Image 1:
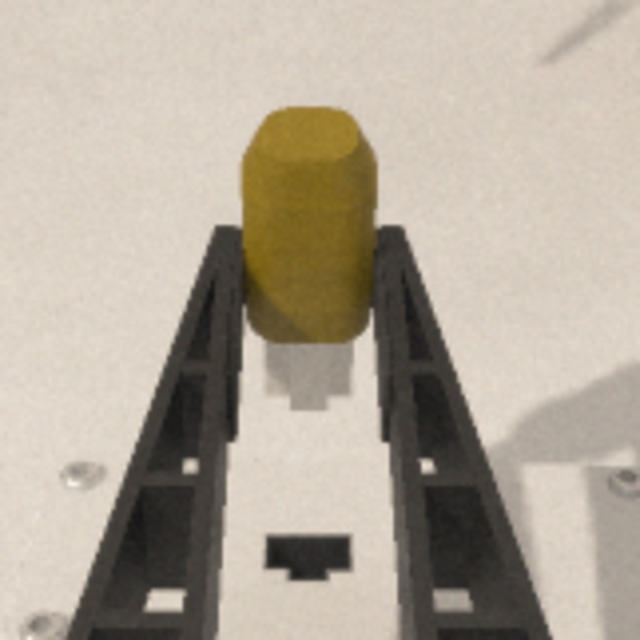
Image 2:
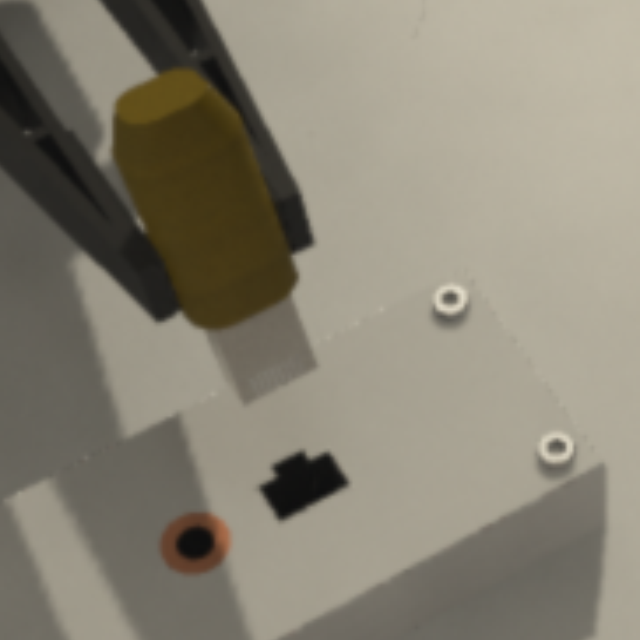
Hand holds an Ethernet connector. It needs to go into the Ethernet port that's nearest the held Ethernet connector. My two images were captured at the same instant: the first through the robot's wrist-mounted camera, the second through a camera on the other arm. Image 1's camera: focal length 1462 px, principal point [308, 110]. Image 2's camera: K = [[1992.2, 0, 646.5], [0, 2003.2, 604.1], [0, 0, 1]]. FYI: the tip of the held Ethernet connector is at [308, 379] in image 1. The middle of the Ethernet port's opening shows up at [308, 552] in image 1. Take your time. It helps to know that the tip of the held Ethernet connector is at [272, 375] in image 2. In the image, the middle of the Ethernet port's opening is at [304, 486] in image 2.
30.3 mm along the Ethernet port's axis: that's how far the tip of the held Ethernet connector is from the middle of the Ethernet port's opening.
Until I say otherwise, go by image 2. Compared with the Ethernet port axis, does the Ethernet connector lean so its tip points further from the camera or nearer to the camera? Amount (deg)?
17° nearer
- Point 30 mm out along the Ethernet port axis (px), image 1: [308, 381]
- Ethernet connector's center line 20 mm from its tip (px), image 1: [308, 282]
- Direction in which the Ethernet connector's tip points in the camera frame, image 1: [0.00, 0.74, 0.67]
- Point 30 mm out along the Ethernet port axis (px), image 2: [273, 377]
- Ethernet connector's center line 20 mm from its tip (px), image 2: [227, 263]
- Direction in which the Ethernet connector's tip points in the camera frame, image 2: [0.16, 0.65, 0.74]
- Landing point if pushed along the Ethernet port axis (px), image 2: [304, 485]
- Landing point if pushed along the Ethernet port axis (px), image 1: [308, 552]
